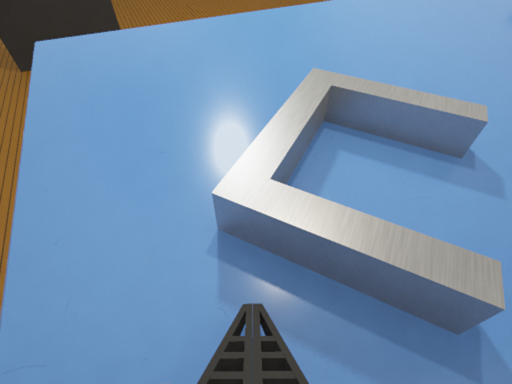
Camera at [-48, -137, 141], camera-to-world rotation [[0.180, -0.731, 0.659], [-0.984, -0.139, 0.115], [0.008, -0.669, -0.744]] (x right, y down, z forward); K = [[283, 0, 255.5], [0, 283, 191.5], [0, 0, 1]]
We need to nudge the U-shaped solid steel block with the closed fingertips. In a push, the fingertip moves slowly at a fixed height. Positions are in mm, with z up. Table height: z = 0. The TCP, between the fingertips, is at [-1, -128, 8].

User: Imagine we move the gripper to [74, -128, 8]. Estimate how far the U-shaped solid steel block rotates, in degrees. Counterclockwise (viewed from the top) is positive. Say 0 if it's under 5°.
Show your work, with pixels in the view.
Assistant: The push goes from [252, 308] to [274, 190].
In the view, it goes mostly up.
The center of mass is at [339, 154]. Projected to the push's height, it's at [336, 163].
The push's line passes left of the center of mass.
Pushing up, left of the center of mass, turns it clockwise.
Answer: -9
